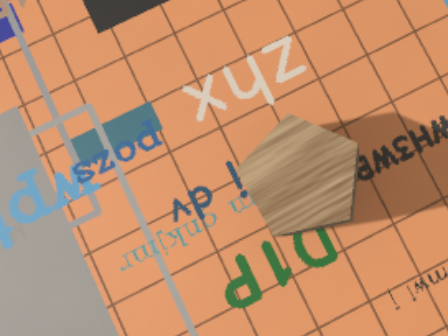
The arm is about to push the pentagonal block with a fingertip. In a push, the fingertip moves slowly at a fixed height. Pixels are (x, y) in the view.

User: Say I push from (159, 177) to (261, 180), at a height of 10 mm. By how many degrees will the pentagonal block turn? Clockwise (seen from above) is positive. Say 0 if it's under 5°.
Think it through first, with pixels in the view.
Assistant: In the view, it goes mostly right.
The center of mass is at (305, 179).
The push's line passes through the center of mass.
Pushing right, through the center of mass, slides it with almost no turn.
Answer: 0
